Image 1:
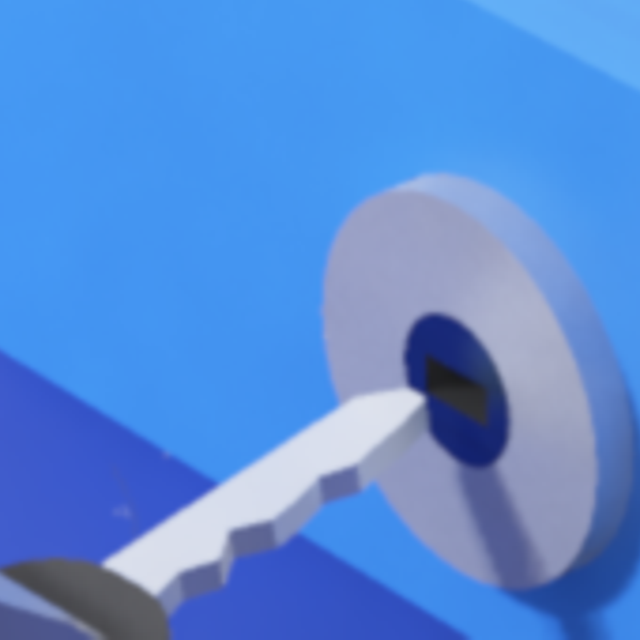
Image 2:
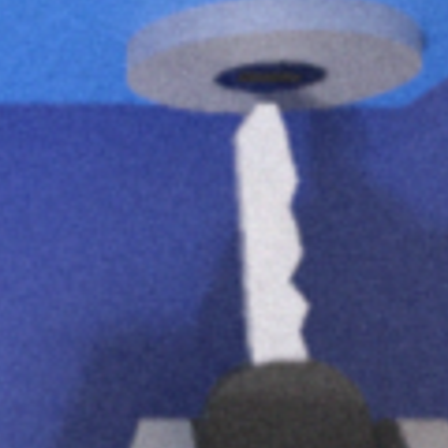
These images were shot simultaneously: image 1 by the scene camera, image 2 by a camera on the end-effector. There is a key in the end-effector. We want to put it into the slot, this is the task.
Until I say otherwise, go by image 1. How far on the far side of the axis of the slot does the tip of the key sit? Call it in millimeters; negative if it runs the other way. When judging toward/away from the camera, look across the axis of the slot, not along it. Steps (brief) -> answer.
Image 1: tip at (417,408), slot at (457,390)
Image 2: tip at (263,106), slot at (270,77)
Let g be the gap along the axis, d the offset away from image 1's camera, and s the offset downward in image 1
s ≈ 0.0 mm
In image 1 it looks 3.2 mm out along the axis: 0.84 g + 0.54 d = 3.2
In image 2 it looks -0.9 mm across the axis (right is positive): -0.92 d + 0.39 s = -0.9
Solving: g = 3.2 mm, d = 1.0 mm
Final answer: 1.0

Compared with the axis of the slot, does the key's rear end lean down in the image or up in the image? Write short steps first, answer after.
Tip at (417,408)
30 mm back along its center line: (108,613)
If it were straight, that would be at (85,555)
The difference has a component of 62.0 px down in the image
At about 13.94 px/mm, that's 62.0 / 13.94 = 4.4 mm
Its rear end leans asin(4.4 / 30) = 8° that way, so its tip points up in the image
Final answer: down

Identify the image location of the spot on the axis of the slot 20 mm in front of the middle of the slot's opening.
(241,486)

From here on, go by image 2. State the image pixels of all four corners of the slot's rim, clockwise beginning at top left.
(241,72), (306,73), (298,82), (234,81)

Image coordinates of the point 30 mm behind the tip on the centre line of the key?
(281,378)

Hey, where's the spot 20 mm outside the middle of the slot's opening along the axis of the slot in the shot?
(277,257)

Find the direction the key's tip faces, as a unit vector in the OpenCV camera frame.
[-0.06, -1.00, 0.05]

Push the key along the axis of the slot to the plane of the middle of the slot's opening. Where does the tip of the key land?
(262,78)

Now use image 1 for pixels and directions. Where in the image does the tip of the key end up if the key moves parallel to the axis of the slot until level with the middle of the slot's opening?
(450,393)

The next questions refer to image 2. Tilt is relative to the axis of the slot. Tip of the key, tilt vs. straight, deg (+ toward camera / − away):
9°

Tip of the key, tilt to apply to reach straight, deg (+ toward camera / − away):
-9°
